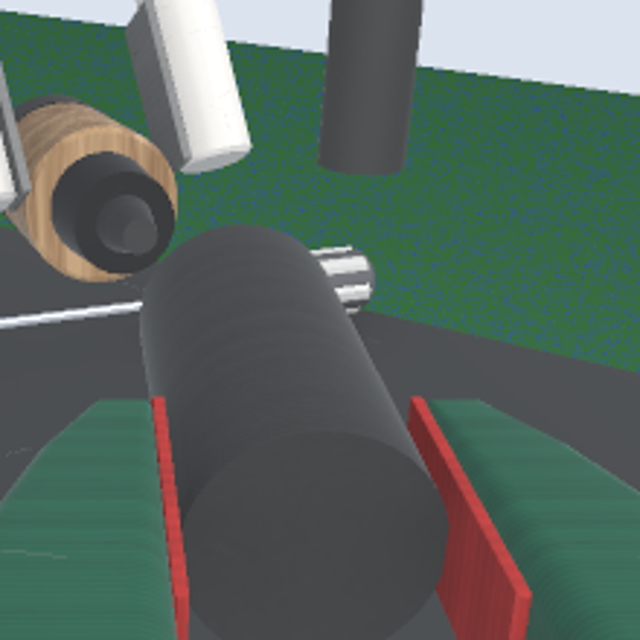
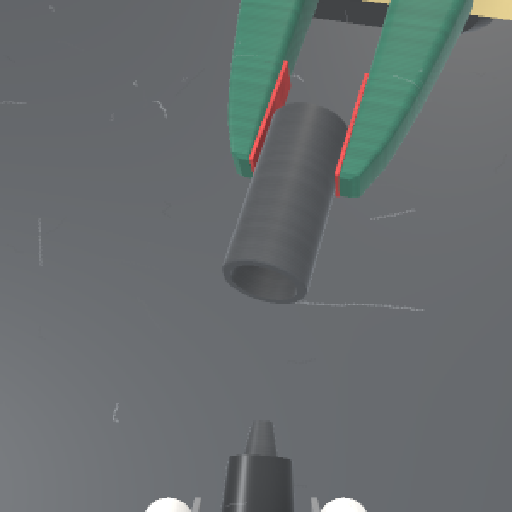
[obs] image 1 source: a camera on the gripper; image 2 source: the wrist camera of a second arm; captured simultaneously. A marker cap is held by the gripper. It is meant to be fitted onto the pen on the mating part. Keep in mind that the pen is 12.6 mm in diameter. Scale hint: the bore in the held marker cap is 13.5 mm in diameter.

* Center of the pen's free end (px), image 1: (140, 236)
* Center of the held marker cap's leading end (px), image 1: (236, 317)
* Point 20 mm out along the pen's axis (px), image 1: (198, 282)
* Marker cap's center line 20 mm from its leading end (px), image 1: (270, 420)
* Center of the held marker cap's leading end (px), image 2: (263, 283)
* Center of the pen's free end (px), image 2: (262, 422)
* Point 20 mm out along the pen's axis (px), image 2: (268, 314)
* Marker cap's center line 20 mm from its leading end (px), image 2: (289, 198)
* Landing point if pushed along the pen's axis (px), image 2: (255, 423)
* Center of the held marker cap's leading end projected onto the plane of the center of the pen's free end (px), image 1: (153, 249)
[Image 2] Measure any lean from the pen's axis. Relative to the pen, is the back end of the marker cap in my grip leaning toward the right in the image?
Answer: Yes
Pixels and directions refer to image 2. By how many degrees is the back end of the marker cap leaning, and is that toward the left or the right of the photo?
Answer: 12°, toward the right.
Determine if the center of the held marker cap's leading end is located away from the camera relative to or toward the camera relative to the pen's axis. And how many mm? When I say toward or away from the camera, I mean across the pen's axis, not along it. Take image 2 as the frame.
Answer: Away, 1.7 mm
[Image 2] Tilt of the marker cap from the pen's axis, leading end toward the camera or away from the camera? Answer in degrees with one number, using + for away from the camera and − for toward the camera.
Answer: -5
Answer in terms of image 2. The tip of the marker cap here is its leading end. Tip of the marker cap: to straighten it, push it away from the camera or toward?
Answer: Away
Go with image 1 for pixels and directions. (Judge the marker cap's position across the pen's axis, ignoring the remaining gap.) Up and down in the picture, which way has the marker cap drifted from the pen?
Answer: Down
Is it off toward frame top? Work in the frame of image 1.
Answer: No
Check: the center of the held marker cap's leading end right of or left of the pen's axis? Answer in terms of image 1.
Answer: Right
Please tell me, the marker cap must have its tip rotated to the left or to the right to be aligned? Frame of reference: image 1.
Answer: To the left.
